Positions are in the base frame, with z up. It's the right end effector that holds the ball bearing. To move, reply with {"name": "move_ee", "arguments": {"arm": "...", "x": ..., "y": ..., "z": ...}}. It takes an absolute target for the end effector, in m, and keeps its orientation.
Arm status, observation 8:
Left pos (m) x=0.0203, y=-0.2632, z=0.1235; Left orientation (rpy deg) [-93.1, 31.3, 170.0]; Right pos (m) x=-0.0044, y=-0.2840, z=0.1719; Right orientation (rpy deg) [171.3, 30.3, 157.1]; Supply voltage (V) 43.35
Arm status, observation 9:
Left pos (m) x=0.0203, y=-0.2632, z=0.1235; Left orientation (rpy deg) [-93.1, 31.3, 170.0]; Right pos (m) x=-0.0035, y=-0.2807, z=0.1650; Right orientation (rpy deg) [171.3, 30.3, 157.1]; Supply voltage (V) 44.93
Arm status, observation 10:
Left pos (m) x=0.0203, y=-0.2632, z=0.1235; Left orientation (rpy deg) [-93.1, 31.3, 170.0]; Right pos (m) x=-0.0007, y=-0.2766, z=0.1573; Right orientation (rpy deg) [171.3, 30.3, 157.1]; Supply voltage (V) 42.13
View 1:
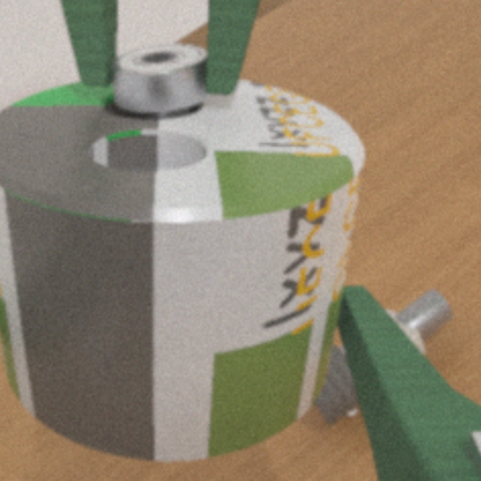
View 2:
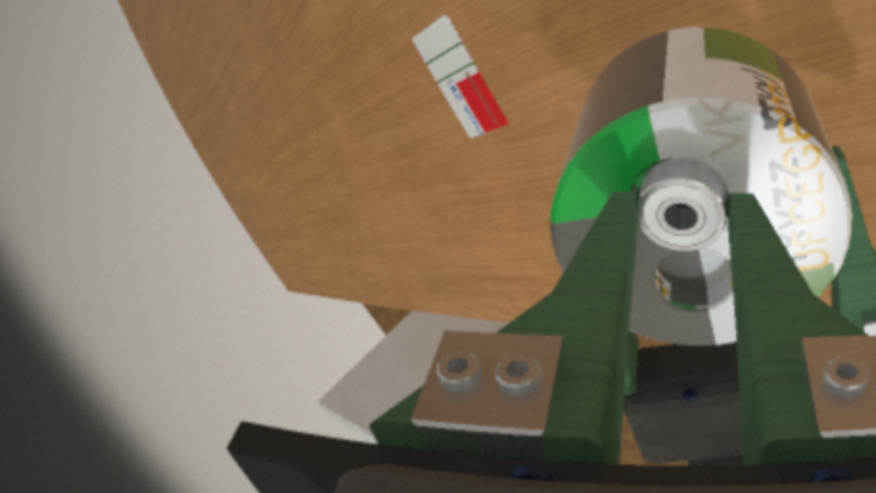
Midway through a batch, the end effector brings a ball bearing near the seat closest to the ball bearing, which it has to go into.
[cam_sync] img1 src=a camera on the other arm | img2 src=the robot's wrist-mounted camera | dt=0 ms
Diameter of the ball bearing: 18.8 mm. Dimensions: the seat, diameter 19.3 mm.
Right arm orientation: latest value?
[171.3, 30.3, 157.1]

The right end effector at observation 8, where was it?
x=-0.0044, y=-0.2840, z=0.1719
